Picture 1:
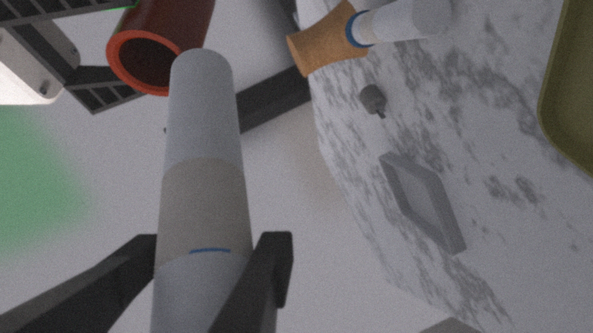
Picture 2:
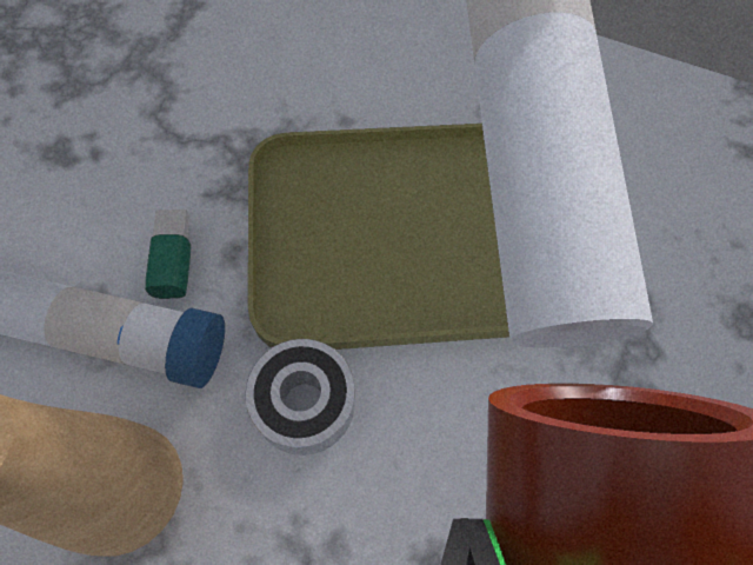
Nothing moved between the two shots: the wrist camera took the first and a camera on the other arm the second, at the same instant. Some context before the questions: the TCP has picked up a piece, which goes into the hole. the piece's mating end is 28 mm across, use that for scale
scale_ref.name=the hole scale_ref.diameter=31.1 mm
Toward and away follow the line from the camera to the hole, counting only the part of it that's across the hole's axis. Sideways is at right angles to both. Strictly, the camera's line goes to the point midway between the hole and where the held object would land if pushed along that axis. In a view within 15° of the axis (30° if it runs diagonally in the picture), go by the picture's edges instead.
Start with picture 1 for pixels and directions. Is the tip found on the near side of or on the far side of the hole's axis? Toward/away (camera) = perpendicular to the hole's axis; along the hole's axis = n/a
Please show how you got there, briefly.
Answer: Picture 1: tip at (202, 74), hole at (150, 66)
Picture 2: tip at (579, 337), hole at (622, 405)
Let g be the gap along the axis, d the offset away from picture 1's camera, and s the offset to the right in picture 1
s ≈ 22.9 mm
In picture 1 it looks -6.4 mm out along the axis: 0.73 g + 0.68 d - 0.05 s = -6.4
In picture 2 it looks 13.0 mm out along the axis: 0.98 g - 0.06 d + 0.17 s = 13.0
Solving: g = 8.3 mm, d = -16.6 mm
Final answer: near side

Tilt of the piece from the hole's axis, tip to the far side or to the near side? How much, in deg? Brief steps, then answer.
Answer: Tip at (202, 74)
50 mm back along its center line: (203, 149)
If it were straight, that would be at (178, 162)
The difference has a component of 16.9 px to the near side
At about 1.43 px/mm, that's 16.9 / 1.43 = 11.8 mm
Its back end leans asin(11.8 / 50) = 14° that way, so its tip points to the far side
Final answer: 14° to the far side

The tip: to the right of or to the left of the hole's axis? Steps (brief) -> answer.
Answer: Tip at (202, 74), hole at (150, 66)
Gap along the axis ≈ 8.2 mm
Pushed straight in, it lands at (205, 62)
Its miss has a component of 50.8 px right
Scale that way ≈ 2.21 px/mm
Offset = 50.8 / 2.21 = 23.0 mm
Final answer: right

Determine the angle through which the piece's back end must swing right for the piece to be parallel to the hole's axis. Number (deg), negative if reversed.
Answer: -8
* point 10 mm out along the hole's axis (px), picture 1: (145, 80)
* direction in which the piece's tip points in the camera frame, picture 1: [-0.18, -0.73, 0.66]
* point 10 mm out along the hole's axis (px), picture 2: (623, 342)
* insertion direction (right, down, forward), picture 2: [-0.02, 1.00, -0.01]
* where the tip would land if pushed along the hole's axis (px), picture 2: (579, 377)

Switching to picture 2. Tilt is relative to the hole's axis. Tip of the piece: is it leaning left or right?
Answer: Right.

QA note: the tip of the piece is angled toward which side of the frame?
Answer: Right
